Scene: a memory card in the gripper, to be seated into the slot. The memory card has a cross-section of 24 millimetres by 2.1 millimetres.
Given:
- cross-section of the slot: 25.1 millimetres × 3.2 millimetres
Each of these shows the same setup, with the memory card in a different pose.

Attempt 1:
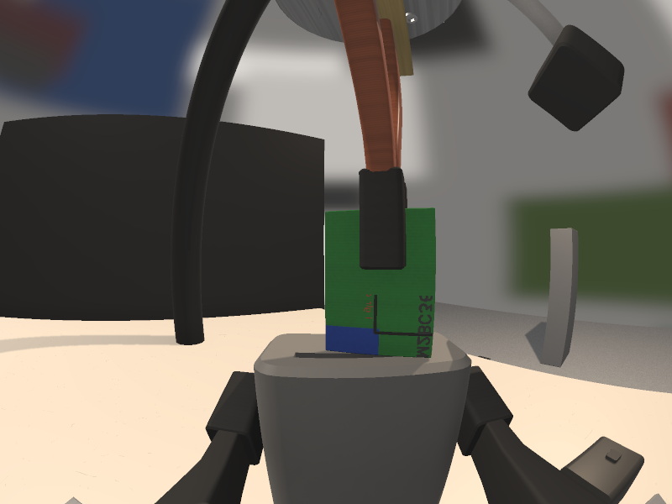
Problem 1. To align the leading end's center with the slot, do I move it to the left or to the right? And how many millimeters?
6 mm left
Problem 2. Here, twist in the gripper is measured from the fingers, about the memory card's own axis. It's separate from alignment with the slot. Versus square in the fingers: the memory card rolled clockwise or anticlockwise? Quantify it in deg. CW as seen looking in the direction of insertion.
0°
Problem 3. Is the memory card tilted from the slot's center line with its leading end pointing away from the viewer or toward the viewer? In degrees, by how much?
0°
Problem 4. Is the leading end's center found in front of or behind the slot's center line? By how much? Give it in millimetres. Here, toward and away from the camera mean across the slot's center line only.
0 mm
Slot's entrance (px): (349, 355)
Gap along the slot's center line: 1 mm

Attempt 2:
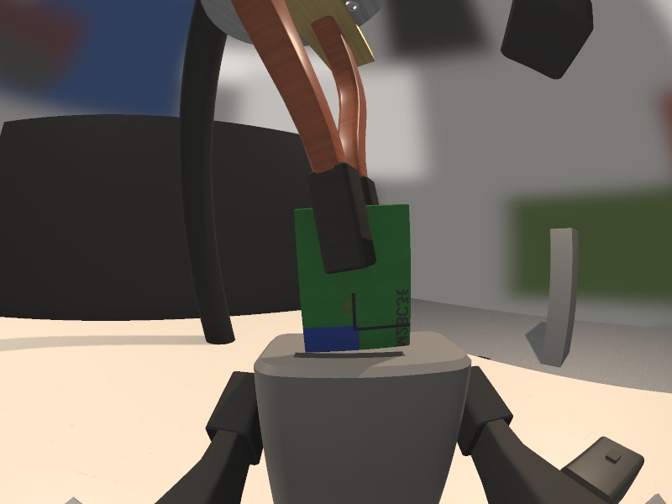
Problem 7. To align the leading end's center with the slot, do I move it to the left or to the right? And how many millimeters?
2 mm left
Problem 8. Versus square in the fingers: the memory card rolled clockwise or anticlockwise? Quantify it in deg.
23° anticlockwise
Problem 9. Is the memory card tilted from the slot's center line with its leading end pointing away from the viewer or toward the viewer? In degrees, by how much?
7° away
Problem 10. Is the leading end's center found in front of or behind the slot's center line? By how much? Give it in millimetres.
1 mm behind
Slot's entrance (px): (349, 355)
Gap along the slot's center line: 1 mm

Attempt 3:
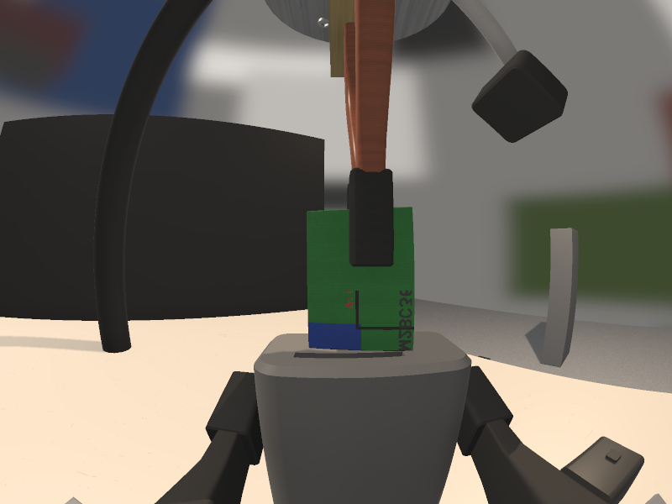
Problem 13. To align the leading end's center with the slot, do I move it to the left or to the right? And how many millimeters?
2 mm left
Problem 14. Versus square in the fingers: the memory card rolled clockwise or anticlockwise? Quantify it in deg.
11° clockwise
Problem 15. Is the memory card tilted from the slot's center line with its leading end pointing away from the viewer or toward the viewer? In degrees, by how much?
2° toward
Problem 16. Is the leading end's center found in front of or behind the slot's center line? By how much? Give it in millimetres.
1 mm behind
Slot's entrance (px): (349, 355)
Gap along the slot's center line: 1 mm

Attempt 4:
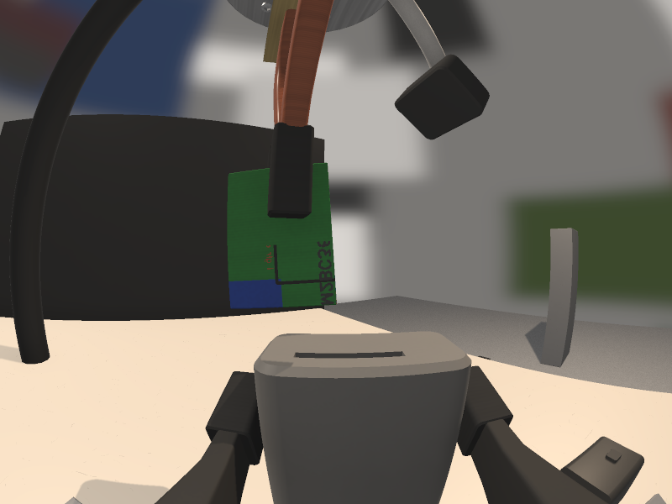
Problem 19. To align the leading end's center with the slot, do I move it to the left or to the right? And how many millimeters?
15 mm right
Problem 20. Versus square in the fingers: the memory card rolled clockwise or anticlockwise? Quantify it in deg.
18° clockwise
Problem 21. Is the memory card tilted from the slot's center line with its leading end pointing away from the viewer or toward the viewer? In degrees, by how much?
5° toward
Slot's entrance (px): (349, 355)
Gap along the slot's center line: 11 mm

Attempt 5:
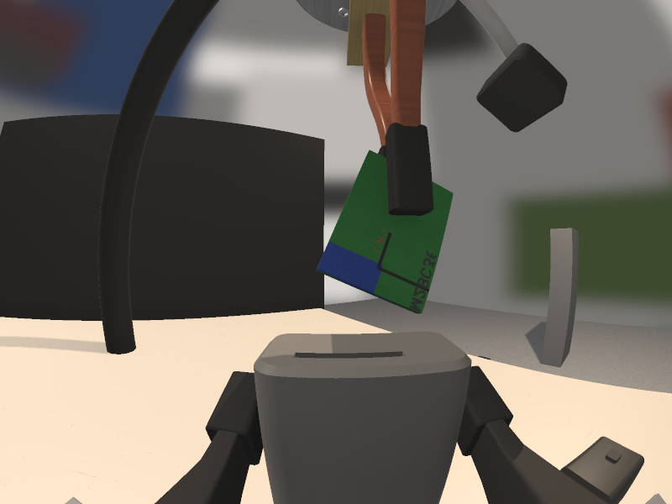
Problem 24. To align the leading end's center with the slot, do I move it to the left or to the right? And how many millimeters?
4 mm left
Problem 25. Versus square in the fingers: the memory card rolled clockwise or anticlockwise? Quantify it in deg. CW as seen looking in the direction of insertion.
4° anticlockwise
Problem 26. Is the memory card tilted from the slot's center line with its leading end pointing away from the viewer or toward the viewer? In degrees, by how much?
20° toward
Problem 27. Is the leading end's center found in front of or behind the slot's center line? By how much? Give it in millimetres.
3 mm in front
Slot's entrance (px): (349, 355)
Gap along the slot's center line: 15 mm

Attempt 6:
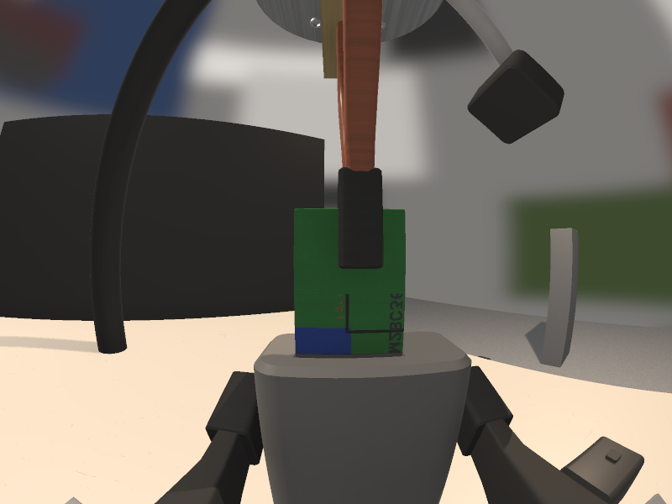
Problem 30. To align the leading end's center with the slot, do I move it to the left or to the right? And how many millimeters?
0 mm
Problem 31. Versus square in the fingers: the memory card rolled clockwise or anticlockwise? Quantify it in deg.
0°
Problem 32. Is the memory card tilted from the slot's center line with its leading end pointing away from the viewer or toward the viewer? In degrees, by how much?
0°
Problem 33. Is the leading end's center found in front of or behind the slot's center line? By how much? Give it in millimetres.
0 mm
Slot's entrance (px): (349, 355)
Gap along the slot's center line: 1 mm
